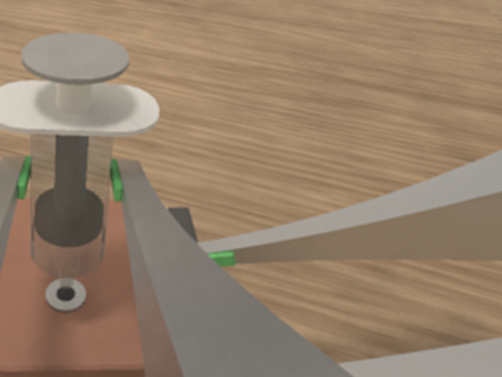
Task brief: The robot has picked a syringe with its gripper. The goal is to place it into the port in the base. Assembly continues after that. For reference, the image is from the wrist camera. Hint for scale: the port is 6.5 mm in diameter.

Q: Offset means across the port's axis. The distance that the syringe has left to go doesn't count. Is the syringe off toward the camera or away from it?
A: toward
